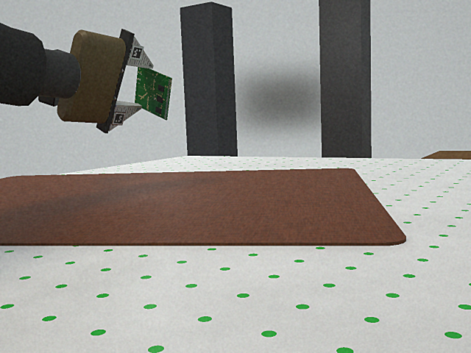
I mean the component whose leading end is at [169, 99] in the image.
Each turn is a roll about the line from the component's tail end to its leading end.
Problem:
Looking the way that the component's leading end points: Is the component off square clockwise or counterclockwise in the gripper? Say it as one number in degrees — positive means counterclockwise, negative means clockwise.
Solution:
-10

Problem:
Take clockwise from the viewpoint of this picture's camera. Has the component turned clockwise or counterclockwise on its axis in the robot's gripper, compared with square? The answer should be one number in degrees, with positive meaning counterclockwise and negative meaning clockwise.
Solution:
10

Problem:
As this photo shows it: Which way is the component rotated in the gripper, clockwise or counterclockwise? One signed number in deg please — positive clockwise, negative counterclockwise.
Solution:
-10
